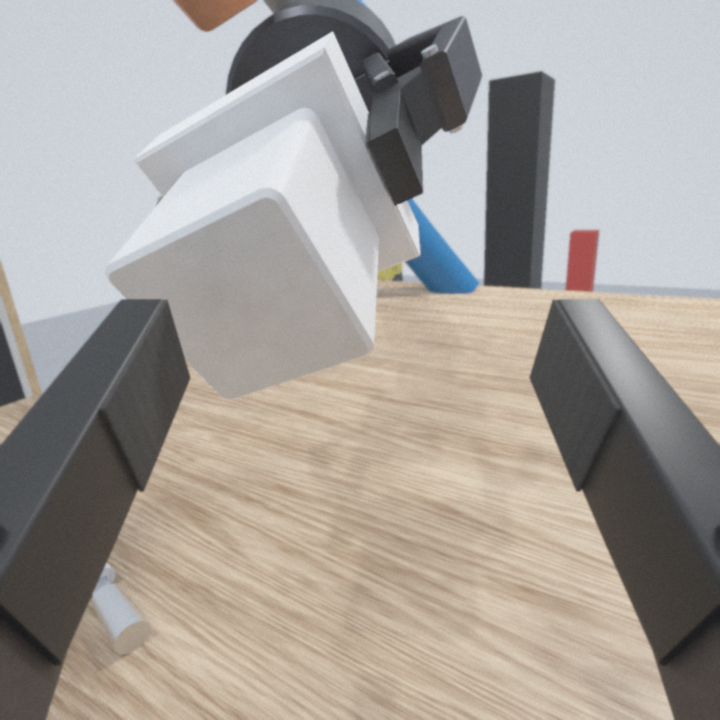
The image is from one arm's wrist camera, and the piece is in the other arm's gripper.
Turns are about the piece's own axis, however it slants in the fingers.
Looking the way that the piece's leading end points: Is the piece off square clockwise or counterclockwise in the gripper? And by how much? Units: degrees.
0.0°
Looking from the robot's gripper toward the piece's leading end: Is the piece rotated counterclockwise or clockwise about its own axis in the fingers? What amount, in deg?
0.0°
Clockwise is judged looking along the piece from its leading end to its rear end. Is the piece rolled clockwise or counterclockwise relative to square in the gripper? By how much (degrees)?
0.0°
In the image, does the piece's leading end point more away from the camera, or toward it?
Toward
